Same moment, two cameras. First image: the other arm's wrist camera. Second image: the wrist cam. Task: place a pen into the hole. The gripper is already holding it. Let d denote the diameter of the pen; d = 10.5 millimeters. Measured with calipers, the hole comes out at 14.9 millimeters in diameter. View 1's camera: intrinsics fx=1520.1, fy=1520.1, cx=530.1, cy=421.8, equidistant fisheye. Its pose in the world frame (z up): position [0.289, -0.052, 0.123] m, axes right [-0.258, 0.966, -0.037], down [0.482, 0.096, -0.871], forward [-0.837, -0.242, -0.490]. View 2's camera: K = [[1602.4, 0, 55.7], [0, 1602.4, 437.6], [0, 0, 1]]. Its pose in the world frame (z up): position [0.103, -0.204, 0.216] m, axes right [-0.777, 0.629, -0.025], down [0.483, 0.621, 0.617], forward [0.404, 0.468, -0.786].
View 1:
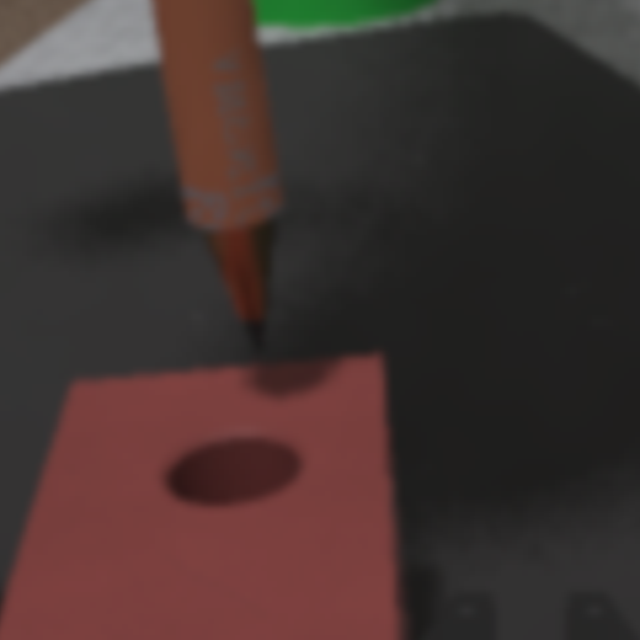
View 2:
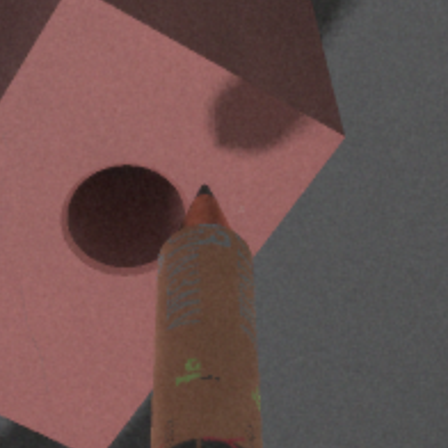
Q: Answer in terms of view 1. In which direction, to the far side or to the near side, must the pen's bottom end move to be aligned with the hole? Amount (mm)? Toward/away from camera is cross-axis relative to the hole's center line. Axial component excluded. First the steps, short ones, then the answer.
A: View 1: leading end at (259, 348), hole at (232, 465)
View 2: leading end at (204, 188), hole at (125, 220)
Let g be the gap along the axis, d the offset away from view 1's camera, and s the offset to the right in view 1
s ≈ 4.8 mm
In view 1 it looks 12.5 mm out along the axis: 0.87 g + 0.5 d - 0.01 s = 12.5
In view 2 it looks -3.6 mm out along the axis: 0.51 g - 0.78 d + 0.37 s = -3.6
Solving: g = 7.6 mm, d = 11.9 mm
Answer: 11.9 mm to the near side

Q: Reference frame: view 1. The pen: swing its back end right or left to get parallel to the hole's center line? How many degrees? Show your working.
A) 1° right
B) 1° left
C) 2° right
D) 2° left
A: Leading end at (259, 348)
30 mm back along its center line: (217, 96)
If it were straight, that would be at (228, 93)
The difference has a component of 11.7 px left
At about 9.52 px/mm, that's 11.7 / 9.52 = 1.2 mm
Its back end leans asin(1.2 / 30) = 2° that way, so its leading end points right
Answer: C
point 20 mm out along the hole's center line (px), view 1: (207, 297)
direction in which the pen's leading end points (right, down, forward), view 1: [0.07, 0.86, 0.51]
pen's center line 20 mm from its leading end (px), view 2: (205, 279)
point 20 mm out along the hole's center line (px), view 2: (127, 308)
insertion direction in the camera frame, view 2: [0.02, -0.62, 0.79]
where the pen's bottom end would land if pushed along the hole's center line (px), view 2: (201, 157)
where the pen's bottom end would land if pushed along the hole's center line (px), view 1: (267, 408)

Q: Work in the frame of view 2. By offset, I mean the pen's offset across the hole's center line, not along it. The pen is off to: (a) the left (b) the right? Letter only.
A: b
